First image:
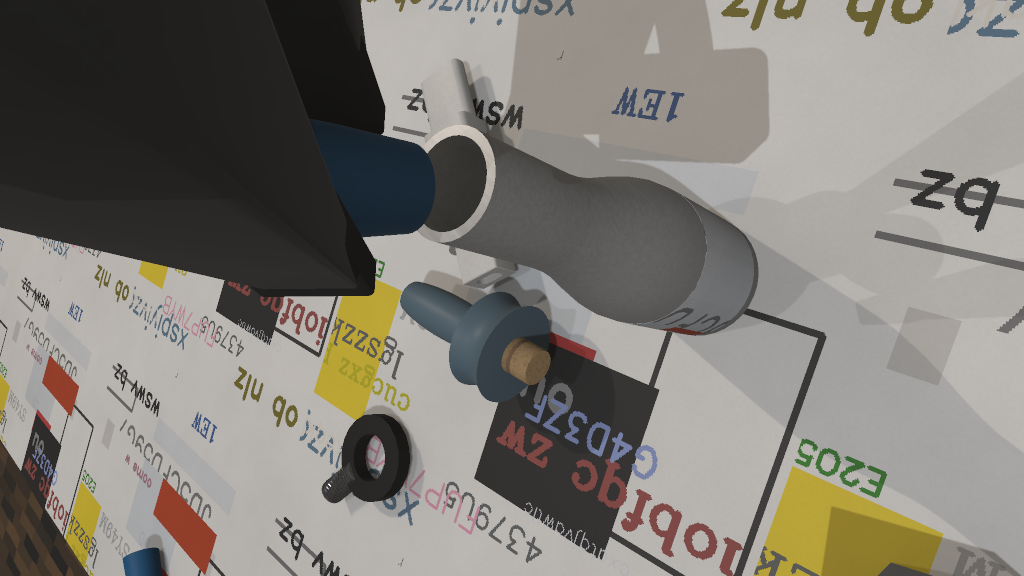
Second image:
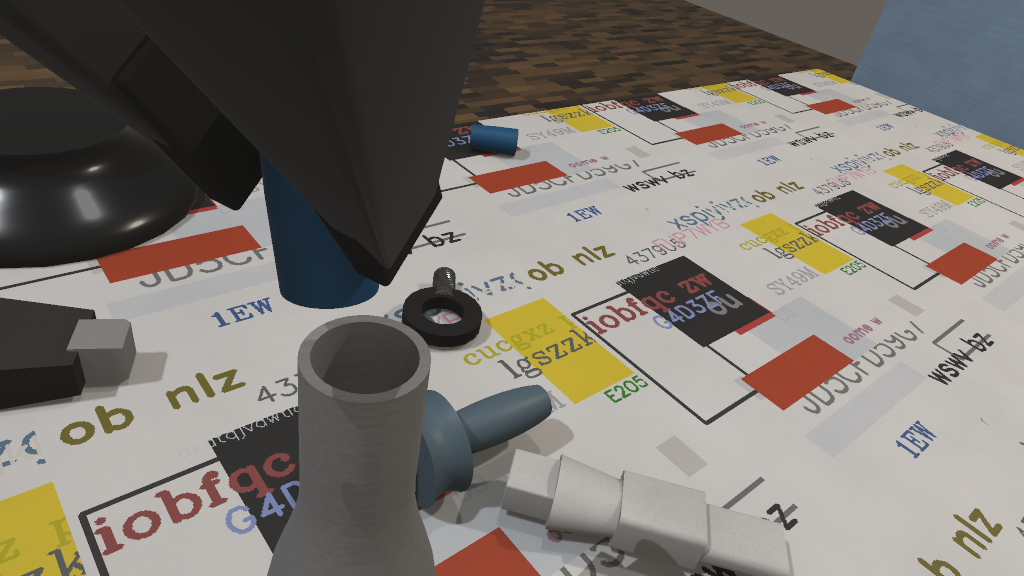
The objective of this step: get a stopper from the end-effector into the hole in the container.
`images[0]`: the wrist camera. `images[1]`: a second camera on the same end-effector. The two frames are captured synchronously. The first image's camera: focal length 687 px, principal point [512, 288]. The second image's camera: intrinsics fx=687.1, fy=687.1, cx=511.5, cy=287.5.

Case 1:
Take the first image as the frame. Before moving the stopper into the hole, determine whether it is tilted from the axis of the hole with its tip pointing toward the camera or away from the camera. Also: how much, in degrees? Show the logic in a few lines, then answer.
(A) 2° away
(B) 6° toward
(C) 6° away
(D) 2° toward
Tip at [406, 188]
10 mm back along its center line: [348, 183]
If it were straight, that would be at [353, 170]
The difference has a component of 1.9 px away from the camera
At about 4.45 px/mm, that's 1.9 / 4.45 = 0.4 mm
Its back end leans asin(0.4 / 10) = 2° that way, so its tip points toward the camera
Answer: D
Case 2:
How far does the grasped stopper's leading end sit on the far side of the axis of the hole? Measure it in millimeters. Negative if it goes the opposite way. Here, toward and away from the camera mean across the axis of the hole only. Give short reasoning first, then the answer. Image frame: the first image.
The first image: tip at [406, 188], hole at [448, 183]
The second image: tip at [330, 287], hole at [365, 355]
Let g be the gap along the axis, d the offset away from the first image's camera, and s the offset downward in the first image
s ≈ 2.9 mm
In the first image it looks 5.7 mm out along the axis: 0.72 g + 0.69 d - 0.01 s = 5.7
In the second image it looks -5.5 mm across the axis (right is positive): 0.87 d - 0.5 s = -5.5
Solving: g = 12.4 mm, d = -4.7 mm
Answer: -4.7
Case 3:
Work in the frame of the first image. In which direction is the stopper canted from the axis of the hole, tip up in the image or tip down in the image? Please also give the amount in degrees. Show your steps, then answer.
Tip at [406, 188]
10 mm back along its center line: [348, 183]
If it were straight, that would be at [353, 170]
The difference has a component of 14.2 px down in the image
At about 7.23 px/mm, that's 14.2 / 7.23 = 2.0 mm
Its back end leans asin(2.0 / 10) = 12° that way, so its tip points up in the image
Answer: Up, 12°
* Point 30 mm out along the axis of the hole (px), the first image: [295, 126]
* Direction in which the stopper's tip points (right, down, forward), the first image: [0.69, -0.04, 0.72]
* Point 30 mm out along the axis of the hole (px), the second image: [375, 182]
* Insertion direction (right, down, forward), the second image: [-0.16, 0.81, 0.57]
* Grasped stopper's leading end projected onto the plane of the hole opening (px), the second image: [328, 353]
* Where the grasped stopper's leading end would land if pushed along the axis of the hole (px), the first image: [461, 207]
